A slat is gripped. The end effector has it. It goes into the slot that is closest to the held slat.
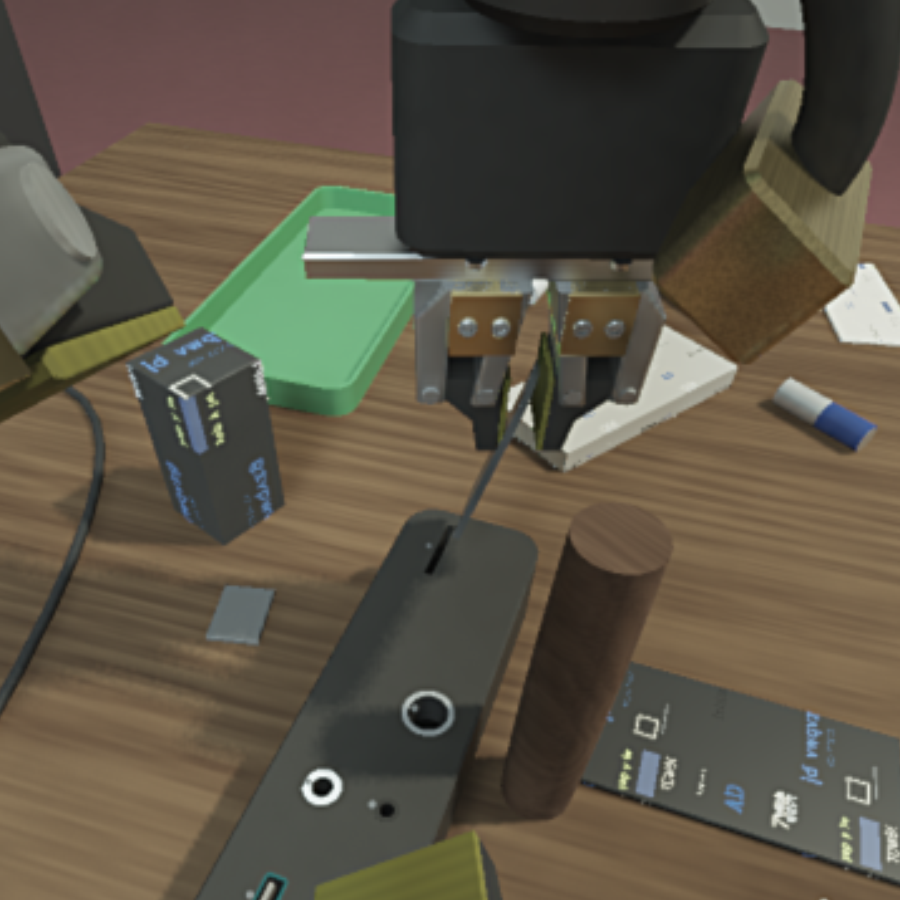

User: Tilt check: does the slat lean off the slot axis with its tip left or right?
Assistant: left
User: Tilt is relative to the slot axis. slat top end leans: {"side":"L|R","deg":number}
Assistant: {"side":"R","deg":15}
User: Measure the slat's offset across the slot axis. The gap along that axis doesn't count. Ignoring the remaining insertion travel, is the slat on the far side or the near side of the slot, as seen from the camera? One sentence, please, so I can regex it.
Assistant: It is on the far side.
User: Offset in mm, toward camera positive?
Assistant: -4.2 mm
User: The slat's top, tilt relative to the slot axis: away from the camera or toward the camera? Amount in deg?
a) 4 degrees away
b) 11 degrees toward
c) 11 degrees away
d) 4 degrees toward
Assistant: d
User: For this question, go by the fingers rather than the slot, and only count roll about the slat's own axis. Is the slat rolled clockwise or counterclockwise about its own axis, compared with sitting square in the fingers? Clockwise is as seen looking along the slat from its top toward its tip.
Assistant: clockwise
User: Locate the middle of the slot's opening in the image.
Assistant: [440, 549]
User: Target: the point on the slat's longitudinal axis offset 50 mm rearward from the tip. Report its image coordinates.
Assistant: [521, 403]
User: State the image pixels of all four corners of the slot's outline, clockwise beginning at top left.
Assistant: [447, 524], [455, 526], [431, 575], [423, 573]
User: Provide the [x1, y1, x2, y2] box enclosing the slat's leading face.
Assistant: [452, 489, 477, 540]
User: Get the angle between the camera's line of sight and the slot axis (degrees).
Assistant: 45 degrees
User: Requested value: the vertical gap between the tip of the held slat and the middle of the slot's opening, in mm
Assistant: 14.1 mm
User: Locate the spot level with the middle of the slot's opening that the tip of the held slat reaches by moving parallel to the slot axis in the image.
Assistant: [462, 542]
